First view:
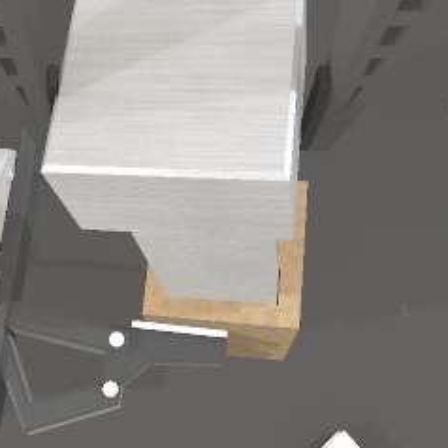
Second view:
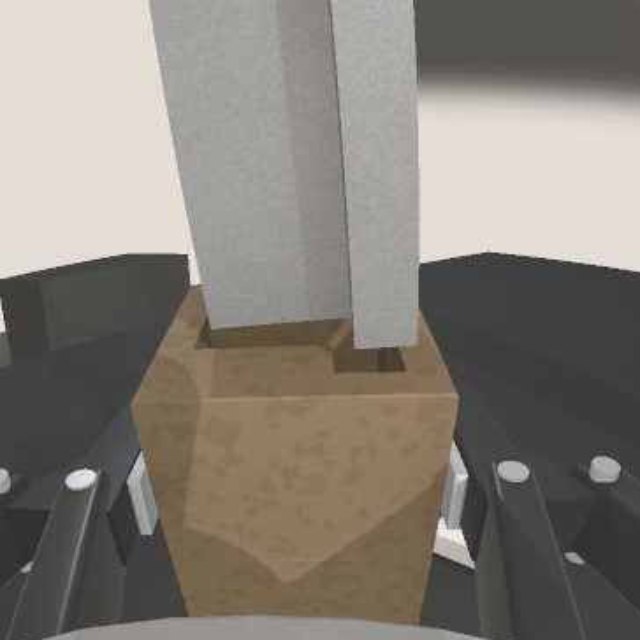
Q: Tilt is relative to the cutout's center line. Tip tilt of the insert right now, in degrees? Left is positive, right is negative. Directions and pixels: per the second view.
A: -4°
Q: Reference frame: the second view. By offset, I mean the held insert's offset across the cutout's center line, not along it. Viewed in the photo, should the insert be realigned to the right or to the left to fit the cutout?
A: Left
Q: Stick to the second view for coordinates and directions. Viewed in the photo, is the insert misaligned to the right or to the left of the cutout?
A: Right
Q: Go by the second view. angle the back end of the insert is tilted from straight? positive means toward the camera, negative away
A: +6°
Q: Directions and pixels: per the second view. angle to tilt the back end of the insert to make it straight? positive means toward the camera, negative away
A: -6°
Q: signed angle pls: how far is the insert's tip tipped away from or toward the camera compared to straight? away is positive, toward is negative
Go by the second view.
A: +6°
